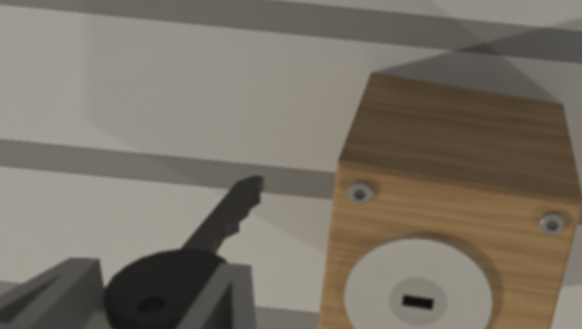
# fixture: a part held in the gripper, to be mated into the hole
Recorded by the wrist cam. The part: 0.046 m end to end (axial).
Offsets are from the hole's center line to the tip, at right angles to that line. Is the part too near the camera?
Yes

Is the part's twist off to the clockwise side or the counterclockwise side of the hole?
counterclockwise

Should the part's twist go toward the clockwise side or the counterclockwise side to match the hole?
clockwise

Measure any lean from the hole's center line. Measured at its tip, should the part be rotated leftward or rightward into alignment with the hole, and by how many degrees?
Leftward, 6°

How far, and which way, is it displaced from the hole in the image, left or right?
38.0 mm left

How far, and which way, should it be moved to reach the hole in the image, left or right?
38.0 mm right

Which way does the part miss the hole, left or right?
left
